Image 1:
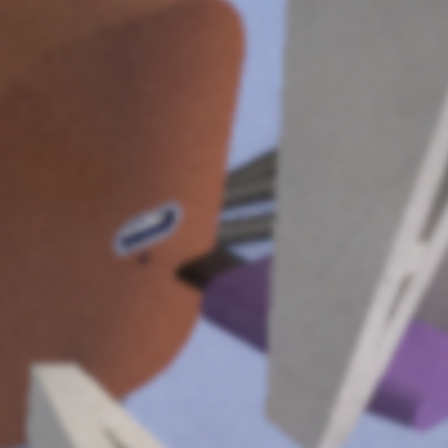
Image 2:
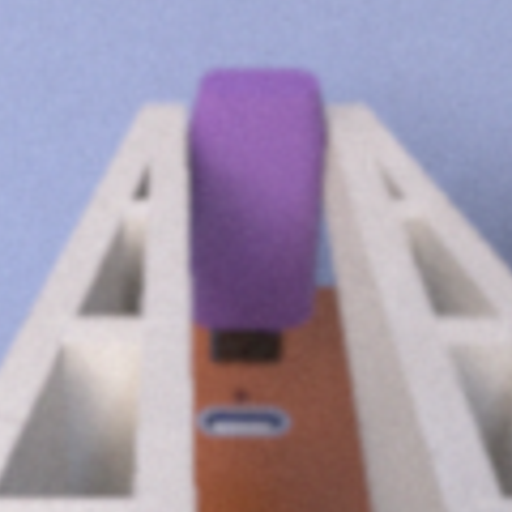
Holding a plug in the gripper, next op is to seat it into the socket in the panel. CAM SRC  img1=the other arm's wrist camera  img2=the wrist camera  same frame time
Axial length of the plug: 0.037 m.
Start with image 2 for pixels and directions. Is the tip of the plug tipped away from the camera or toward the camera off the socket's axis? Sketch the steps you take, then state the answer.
If it were straight, the plug would be seen about 52° from end-on
It's seen about 47° from end-on
Its tail end leans 52 - 47 = 5° toward the camera, so its tip points away from the camera
Answer: Away
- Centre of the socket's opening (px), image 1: [148, 228]
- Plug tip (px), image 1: [199, 262]
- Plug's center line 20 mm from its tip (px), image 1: [327, 331]
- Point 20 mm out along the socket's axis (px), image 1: [266, 306]
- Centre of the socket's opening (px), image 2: [243, 421]
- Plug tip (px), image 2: [245, 358]
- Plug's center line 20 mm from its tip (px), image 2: [252, 218]
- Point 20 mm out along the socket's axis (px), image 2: [248, 278]
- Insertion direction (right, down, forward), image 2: [0.00, 0.86, 0.51]
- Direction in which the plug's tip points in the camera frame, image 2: [-0.01, 0.81, 0.59]
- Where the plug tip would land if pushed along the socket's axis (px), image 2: [243, 421]
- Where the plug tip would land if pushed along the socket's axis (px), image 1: [148, 228]
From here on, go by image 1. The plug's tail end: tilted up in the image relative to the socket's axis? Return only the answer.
Yes
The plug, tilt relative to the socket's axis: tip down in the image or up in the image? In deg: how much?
Down, 4°
